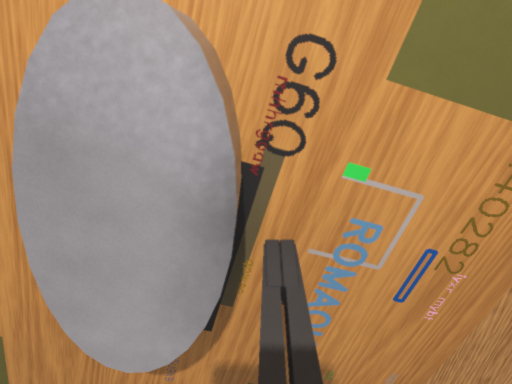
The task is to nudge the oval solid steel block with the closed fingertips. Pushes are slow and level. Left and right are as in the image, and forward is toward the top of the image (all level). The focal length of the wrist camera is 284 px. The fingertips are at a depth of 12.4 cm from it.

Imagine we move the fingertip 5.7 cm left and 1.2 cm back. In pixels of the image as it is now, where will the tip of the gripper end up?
[152, 270]

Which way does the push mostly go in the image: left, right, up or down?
left

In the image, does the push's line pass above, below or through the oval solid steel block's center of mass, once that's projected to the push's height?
Below it

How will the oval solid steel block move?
It slides, and turns clockwise by about 25° (seen from above).
